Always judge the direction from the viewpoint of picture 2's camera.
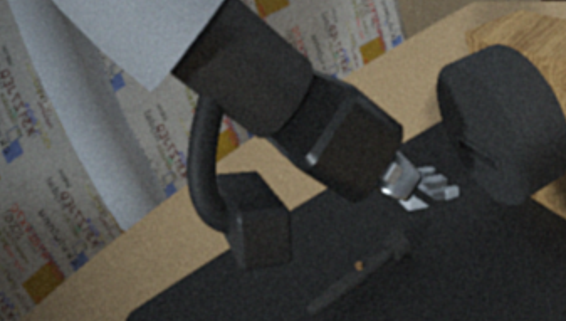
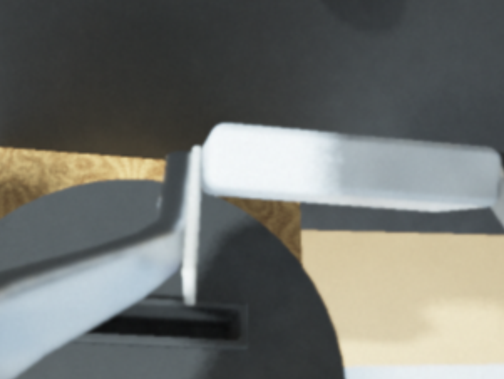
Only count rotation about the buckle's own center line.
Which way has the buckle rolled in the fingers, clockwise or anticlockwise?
clockwise
